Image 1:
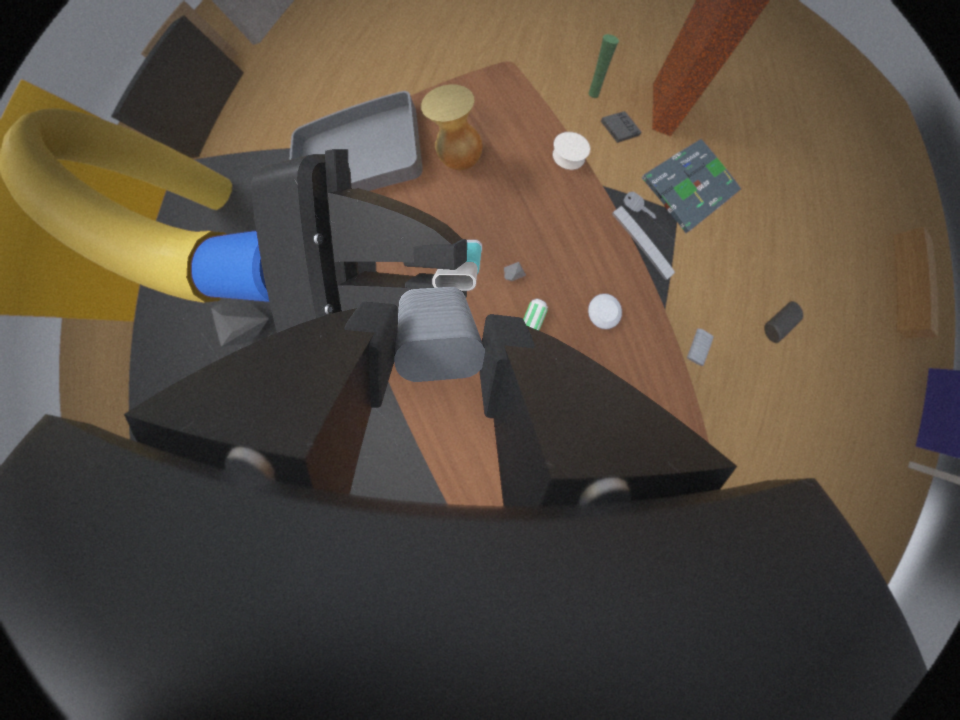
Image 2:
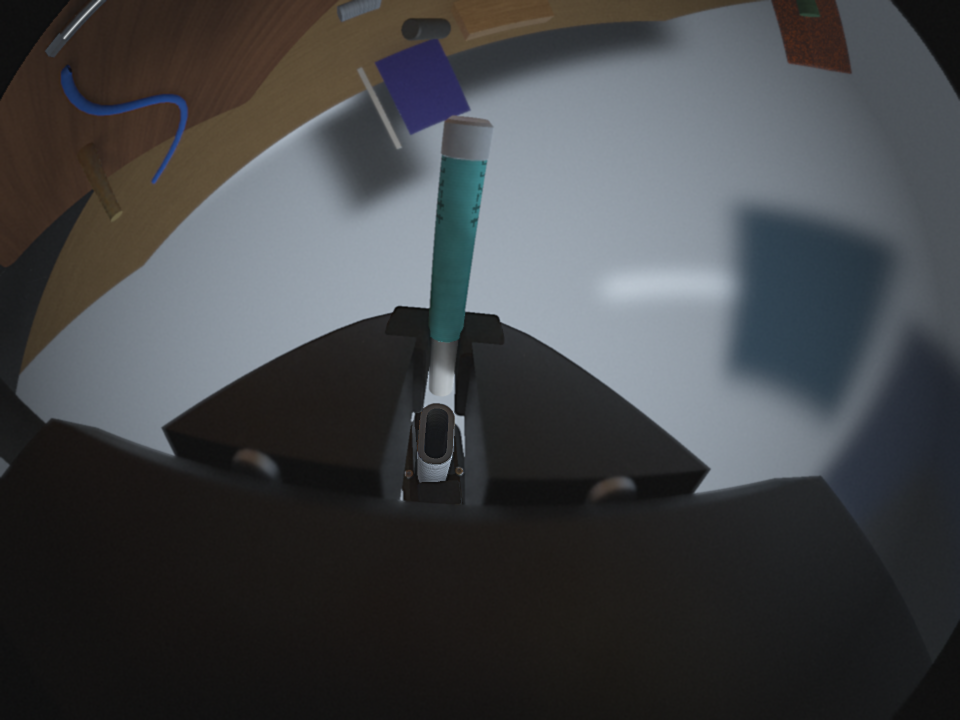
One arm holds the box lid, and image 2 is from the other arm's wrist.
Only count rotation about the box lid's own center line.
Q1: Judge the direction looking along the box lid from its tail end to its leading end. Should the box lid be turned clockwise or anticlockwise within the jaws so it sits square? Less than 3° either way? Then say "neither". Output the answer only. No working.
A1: Clockwise

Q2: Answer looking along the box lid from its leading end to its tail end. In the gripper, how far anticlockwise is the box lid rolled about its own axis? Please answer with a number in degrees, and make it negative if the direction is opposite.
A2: -8

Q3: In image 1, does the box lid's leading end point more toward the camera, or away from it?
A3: Away
